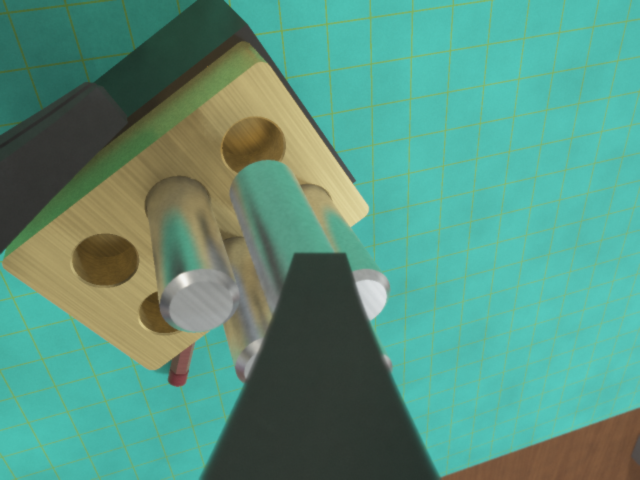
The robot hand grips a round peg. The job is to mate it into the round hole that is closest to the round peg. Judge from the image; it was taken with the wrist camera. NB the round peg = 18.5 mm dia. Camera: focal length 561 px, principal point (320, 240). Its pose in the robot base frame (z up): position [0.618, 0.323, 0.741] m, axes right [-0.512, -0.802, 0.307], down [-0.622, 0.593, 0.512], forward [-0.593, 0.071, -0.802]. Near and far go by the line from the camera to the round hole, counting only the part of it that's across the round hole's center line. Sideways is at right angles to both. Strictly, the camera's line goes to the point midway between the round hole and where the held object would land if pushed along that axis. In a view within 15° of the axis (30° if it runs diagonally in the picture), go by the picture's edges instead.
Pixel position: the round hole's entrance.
(253, 148)

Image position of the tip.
(261, 185)

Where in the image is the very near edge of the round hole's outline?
(239, 122)

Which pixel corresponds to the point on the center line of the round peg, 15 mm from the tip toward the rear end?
(276, 219)

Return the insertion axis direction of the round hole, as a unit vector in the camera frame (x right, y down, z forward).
[-0.31, -0.51, 0.80]

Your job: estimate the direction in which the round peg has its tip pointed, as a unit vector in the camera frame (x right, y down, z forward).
[-0.32, -0.64, 0.70]

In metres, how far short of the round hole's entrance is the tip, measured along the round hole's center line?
0.0199 m

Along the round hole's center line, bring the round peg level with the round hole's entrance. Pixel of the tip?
(246, 156)

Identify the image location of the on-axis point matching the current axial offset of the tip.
(269, 176)

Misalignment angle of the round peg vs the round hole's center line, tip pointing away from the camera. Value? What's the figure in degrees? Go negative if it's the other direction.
-9

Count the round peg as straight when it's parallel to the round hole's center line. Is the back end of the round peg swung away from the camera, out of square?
Yes

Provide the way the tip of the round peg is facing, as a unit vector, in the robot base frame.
[0.15, -0.07, -0.99]

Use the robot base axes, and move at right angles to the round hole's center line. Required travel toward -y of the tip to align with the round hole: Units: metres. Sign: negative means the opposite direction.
0.0031

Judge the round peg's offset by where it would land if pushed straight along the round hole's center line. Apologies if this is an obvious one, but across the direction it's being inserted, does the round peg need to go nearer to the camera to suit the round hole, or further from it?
nearer

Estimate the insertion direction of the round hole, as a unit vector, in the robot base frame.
[0.00, 0.00, -1.00]

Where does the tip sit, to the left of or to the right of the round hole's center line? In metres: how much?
left, 0.0030 m

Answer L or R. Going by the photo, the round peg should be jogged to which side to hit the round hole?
R

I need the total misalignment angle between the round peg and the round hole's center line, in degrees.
10°
